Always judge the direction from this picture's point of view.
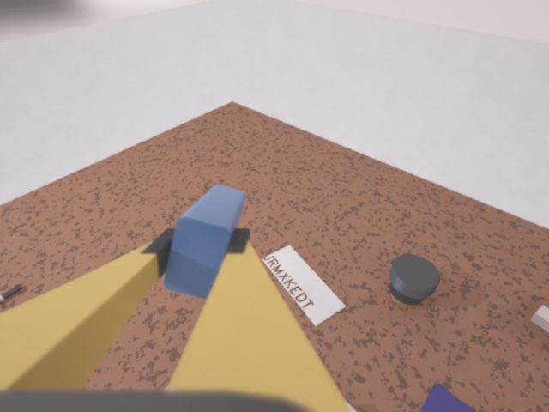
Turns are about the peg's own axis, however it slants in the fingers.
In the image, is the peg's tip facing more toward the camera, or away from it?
away
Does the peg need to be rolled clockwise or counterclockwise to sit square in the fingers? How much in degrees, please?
counterclockwise, 16°
